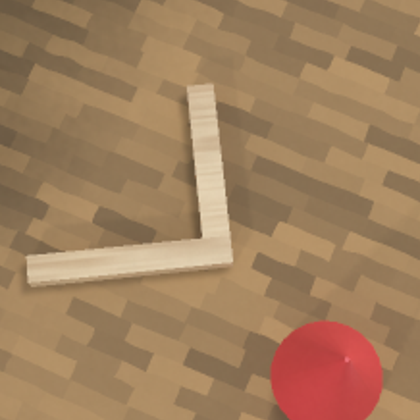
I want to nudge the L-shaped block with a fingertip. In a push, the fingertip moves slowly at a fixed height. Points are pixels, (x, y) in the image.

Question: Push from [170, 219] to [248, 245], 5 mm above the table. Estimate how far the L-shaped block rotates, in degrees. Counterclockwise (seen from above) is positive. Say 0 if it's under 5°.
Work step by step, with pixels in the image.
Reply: In the image, it goes mostly right.
The center of mass is at [165, 216].
The push's line passes through the center of mass.
Pushing right, through the center of mass, slides it with almost no turn.
Answer: 0
